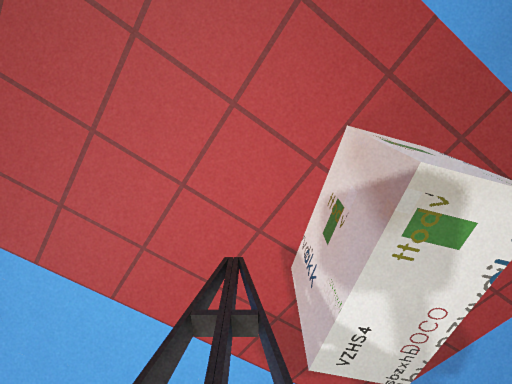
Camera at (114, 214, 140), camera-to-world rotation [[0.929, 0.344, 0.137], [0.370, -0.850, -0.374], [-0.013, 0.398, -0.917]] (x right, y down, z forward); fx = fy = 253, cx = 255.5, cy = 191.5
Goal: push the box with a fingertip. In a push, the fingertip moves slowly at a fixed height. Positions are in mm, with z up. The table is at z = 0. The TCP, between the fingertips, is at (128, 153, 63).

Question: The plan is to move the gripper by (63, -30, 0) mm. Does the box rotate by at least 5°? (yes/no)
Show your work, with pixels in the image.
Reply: The push goes from (234, 263) to (343, 353).
In the image, it goes mostly right.
The center of mass is at (374, 246). Projected to the push's height, it's at (405, 290).
The push's line passes below the center of mass.
Pushing right, below the center of mass, turns it counterclockwise.
Answer: yes

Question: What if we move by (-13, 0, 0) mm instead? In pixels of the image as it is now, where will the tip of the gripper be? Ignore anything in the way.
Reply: (200, 252)

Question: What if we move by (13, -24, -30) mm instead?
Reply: (246, 267)

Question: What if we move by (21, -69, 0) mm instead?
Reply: (226, 380)

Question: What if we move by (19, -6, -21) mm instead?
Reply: (271, 255)
